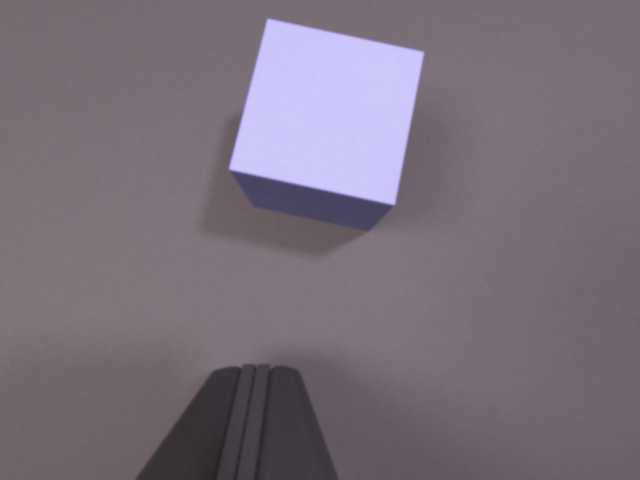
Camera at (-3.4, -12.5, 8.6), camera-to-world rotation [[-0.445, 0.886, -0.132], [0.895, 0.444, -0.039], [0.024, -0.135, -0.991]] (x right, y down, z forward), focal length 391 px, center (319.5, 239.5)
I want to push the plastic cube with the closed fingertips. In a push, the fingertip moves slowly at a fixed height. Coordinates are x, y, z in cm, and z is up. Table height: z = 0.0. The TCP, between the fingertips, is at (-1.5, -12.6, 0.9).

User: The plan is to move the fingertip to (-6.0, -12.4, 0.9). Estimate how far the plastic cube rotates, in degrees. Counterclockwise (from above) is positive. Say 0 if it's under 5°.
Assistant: 29

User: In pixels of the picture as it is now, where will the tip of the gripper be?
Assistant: (368, 179)

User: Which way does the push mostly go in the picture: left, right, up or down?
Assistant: up

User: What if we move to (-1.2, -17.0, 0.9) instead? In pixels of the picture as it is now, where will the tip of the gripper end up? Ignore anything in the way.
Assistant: (50, 290)
